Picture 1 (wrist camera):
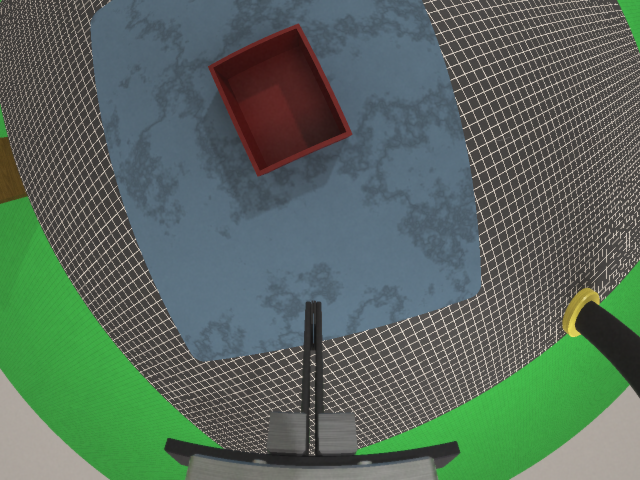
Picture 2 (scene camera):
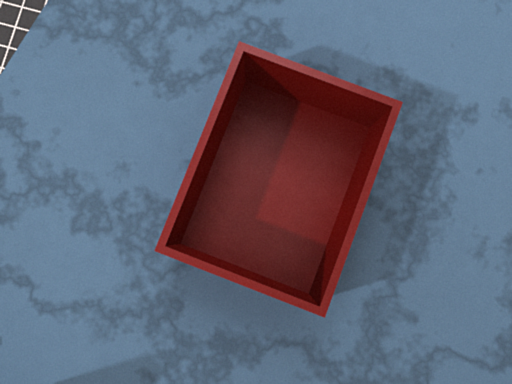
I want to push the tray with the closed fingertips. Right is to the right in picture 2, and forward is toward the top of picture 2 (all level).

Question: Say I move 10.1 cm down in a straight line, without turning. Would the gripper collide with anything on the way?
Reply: No.
